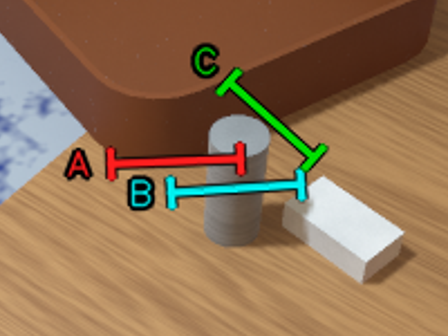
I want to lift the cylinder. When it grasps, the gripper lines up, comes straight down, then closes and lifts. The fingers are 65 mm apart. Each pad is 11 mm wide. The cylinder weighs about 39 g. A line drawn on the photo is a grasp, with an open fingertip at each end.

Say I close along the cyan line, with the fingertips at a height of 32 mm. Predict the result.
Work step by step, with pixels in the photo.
Open fingertips: (171, 192) and (301, 184)
Way in: clear.
The fingers overlap it by 32 mm from their tips.
Width at the pads: 28 mm
Once gripped, the pads press on it head-on.
Weight: about 39 g
Center of mass: (235, 183), 4 mm horizontally from the middle of where it's gripped
The pads can hold that.
Answer: It's held firmly, and lifts cleanly.
